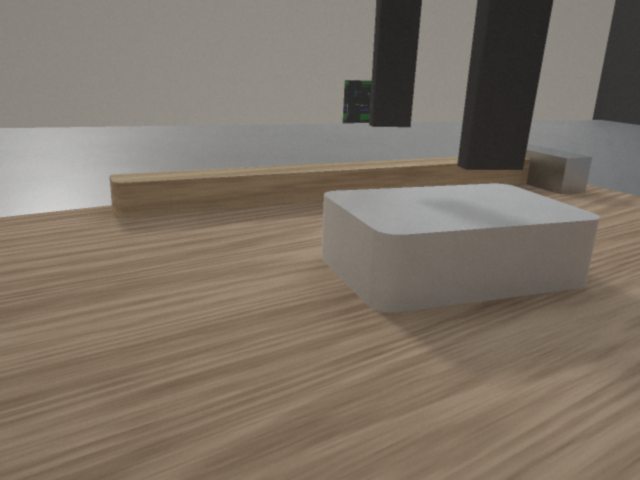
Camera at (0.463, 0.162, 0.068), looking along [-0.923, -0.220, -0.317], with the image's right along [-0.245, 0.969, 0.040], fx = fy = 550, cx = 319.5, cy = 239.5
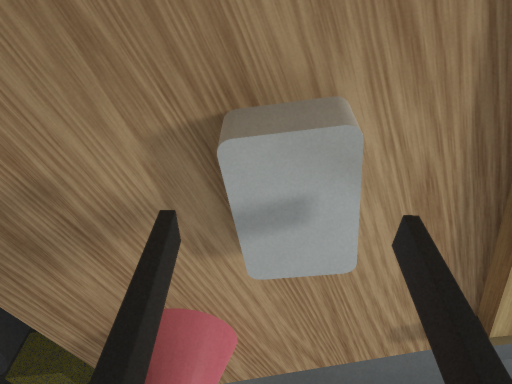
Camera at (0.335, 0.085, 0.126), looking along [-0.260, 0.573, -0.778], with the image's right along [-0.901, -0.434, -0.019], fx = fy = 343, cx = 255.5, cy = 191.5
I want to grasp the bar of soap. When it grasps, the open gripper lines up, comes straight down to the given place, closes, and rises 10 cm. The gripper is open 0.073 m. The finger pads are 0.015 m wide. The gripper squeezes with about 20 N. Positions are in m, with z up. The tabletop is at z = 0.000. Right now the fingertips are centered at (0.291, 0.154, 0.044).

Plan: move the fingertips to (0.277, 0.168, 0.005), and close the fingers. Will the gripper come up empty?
No

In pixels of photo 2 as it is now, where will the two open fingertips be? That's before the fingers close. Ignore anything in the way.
(215, 193) and (376, 197)

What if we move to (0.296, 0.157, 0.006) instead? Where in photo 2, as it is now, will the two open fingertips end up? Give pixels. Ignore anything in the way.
(183, 162) and (356, 166)

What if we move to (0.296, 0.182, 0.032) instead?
(152, 244) and (333, 248)

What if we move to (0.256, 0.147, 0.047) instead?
(282, 251) and (496, 256)

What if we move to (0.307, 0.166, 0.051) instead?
(116, 248) and (341, 253)

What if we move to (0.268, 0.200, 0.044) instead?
(198, 312) and (369, 316)

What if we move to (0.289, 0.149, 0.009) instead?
(205, 158) and (384, 161)
